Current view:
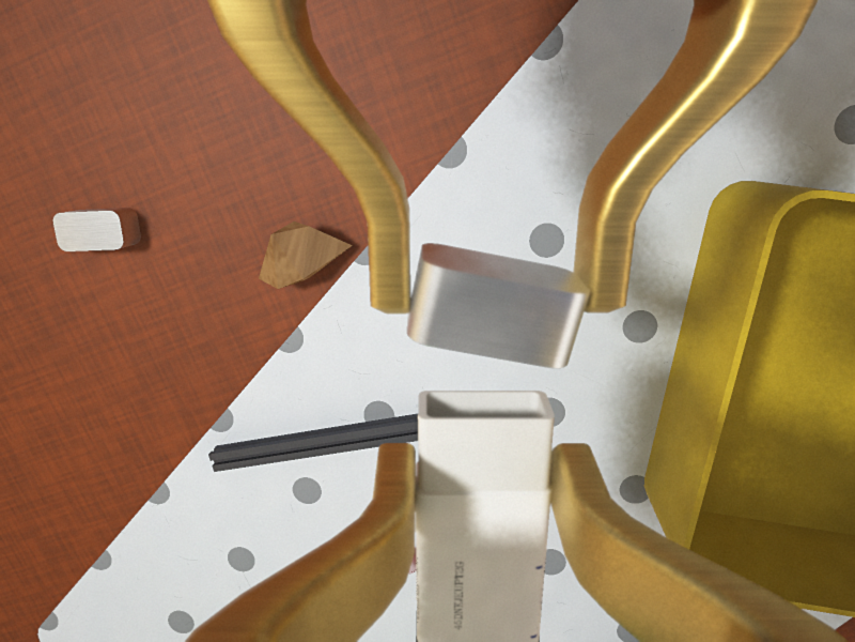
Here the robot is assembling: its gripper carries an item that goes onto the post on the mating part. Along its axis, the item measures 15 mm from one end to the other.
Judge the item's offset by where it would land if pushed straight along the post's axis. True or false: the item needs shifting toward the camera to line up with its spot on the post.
True

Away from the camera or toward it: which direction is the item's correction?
Toward the camera.

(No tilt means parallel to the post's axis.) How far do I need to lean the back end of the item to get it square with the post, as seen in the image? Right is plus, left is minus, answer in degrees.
-11.3°

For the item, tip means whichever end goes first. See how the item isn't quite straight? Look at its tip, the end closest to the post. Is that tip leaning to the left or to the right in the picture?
Left
